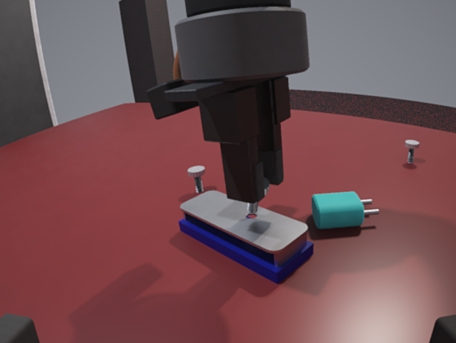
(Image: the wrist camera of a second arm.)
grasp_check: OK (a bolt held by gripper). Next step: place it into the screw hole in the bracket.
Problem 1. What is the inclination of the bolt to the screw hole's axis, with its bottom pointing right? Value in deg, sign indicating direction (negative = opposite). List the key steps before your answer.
Bottom at (252, 210)
10 mm back along its center line: (253, 200)
If it were straight, that would be at (251, 198)
The difference has a component of 2.5 px right
At about 1.33 px/mm, that's 2.5 / 1.33 = 1.9 mm
Its top leans asin(1.9 / 10) = 11° that way, so its bottom points left
So: -11
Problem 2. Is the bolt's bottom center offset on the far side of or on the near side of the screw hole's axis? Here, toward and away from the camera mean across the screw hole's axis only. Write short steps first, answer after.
Bottom at (252, 210), screw hole at (251, 215)
Gap along the axis ≈ 6.1 mm
Pushed straight in, it lands at (252, 217)
Its miss has a component of 2.4 px to the near side
Scale that way ≈ 0.64 px/mm
Offset = 2.4 / 0.64 = 3.8 mm
So: near side
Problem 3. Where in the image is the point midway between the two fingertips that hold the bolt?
(256, 188)
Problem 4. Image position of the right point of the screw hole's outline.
(256, 214)
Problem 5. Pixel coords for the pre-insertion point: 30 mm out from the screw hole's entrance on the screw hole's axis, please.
(247, 180)
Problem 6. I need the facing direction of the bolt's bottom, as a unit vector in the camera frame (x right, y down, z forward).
[-0.08, 0.74, 0.67]
